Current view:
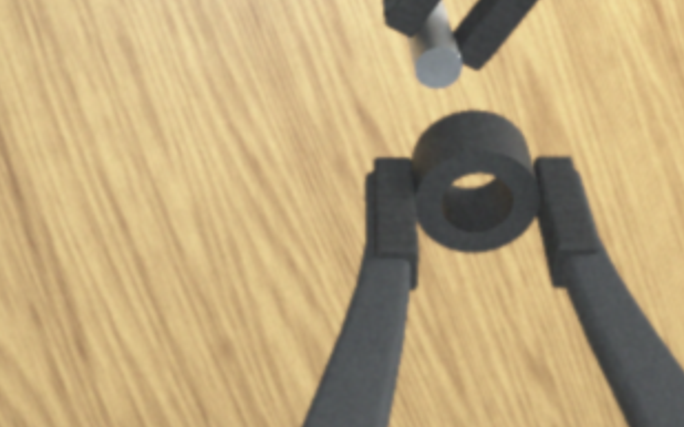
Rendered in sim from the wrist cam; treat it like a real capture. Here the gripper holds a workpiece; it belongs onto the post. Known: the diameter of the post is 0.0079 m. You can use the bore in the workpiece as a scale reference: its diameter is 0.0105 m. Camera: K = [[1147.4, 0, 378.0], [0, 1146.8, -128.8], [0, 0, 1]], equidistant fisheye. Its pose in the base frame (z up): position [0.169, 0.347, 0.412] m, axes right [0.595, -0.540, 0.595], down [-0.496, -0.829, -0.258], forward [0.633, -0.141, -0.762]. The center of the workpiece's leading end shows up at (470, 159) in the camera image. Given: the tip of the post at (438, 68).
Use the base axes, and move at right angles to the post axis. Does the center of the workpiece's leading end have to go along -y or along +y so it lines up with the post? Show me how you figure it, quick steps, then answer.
Move right ≈ -1.1 mm, along [0.70, -0.30, 0.65]
Move to the far side ≈ -7.2 mm, along [-0.07, -0.93, -0.36]
y: -1.1 × -0.3 + -7.2 × -0.93 = 7.0 mm
Answer: +y
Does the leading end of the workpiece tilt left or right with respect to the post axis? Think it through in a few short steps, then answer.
Leading end at (470, 159)
10 mm back along its center line: (476, 195)
If it were straight, that would be at (480, 197)
The difference has a component of 4.1 px left
At about 6.8 px/mm, that's 4.1 / 6.8 = 0.6 mm
Its rear end leans asin(0.6 / 10) = 3° that way, so its leading end points right
Answer: Right
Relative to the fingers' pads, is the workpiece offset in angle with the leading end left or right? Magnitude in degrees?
0°
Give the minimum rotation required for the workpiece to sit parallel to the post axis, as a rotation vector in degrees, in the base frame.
[2, 2, 3]
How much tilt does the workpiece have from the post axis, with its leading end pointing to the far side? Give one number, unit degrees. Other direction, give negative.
3
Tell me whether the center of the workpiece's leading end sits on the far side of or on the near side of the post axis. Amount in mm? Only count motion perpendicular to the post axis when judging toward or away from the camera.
7.2 mm to the far side
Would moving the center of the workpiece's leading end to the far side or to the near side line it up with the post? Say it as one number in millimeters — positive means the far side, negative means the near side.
-7.2
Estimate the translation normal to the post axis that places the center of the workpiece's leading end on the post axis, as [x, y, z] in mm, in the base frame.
[-0.3, 7.0, 1.8]
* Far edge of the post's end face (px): (443, 88)
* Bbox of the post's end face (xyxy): [414, 47, 462, 88]
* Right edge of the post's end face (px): (461, 62)
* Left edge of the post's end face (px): (415, 74)
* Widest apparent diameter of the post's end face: 48 px
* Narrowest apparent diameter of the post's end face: 41 px
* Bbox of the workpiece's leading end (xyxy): [411, 109, 529, 207]
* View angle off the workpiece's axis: 33°
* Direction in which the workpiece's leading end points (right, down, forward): [-0.01, -0.32, 0.95]
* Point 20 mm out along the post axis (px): (456, 135)
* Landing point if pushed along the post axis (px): (454, 101)
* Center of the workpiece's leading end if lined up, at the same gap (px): (453, 124)
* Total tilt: 5°
